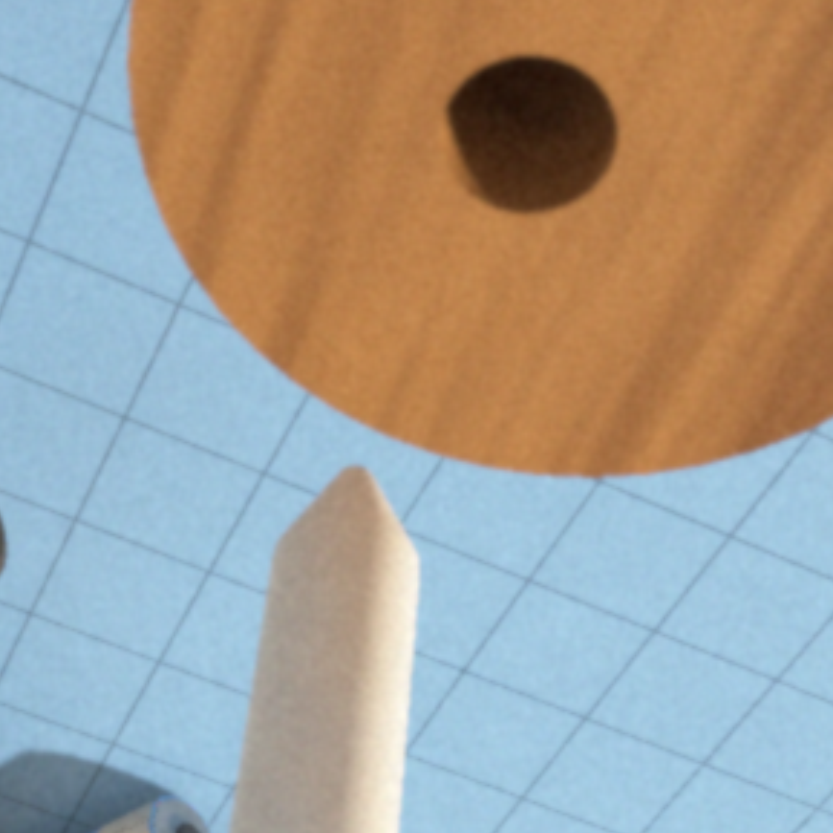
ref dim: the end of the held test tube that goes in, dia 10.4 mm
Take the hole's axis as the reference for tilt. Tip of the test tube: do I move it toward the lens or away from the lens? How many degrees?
Away from the lens, 2°
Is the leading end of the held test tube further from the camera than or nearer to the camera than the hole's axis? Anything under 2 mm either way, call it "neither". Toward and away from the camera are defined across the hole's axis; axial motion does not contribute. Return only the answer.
Further
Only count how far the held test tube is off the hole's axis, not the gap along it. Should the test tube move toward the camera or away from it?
toward
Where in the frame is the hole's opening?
[528, 136]
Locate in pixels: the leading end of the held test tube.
[355, 478]
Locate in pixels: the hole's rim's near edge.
[537, 54]
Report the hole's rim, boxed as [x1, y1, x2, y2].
[439, 54, 618, 213]
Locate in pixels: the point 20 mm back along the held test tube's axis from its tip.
[331, 676]
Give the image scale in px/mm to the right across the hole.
15.4
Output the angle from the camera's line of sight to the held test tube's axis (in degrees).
42
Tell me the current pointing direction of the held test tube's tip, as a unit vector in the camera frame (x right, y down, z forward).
[0.08, -0.70, 0.71]
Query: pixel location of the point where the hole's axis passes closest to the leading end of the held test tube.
[527, 153]
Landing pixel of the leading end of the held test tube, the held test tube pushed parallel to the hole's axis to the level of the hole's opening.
[358, 460]
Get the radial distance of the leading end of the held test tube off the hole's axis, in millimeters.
30
